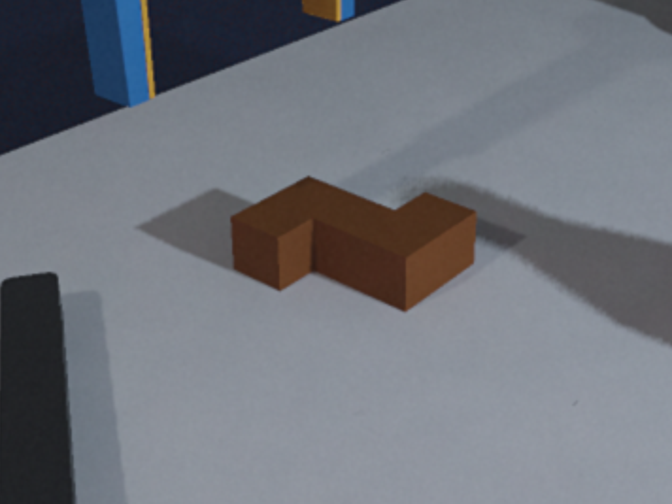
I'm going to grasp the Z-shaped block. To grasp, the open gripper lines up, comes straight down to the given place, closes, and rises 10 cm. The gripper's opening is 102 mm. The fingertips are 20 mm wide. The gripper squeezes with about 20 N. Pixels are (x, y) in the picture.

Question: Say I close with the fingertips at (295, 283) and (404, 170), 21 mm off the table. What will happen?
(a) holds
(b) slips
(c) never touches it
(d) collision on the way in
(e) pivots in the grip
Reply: a
